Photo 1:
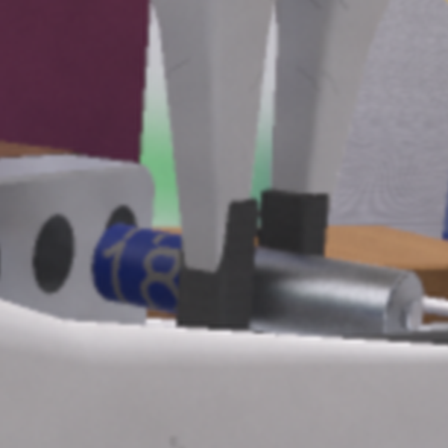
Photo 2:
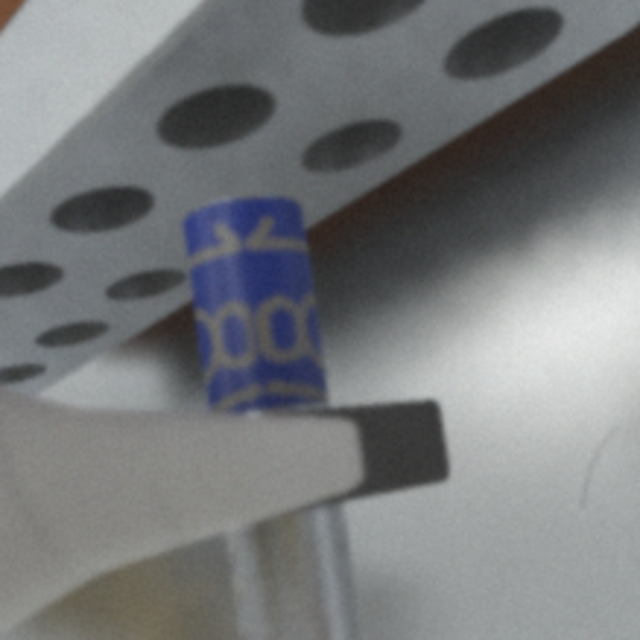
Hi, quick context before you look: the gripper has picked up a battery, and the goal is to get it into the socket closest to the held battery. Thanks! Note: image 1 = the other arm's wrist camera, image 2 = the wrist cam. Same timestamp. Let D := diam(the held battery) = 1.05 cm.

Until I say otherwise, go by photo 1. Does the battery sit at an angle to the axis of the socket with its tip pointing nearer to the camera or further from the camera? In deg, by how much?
9° further
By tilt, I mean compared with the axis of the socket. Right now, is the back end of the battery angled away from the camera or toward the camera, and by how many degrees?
Toward the camera, 9 degrees
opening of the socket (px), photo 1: (54, 254)
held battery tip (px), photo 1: (113, 262)
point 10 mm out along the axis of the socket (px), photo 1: (118, 264)
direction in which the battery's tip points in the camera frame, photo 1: [-0.85, -0.19, 0.49]
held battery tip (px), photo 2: (241, 212)
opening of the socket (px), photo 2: (216, 118)
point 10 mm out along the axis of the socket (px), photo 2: (244, 222)
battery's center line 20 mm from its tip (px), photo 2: (273, 436)
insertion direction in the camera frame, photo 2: [-0.26, -0.96, 0.13]
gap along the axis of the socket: 9 mm
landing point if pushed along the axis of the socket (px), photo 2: (216, 117)
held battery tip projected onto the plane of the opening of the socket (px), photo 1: (54, 253)
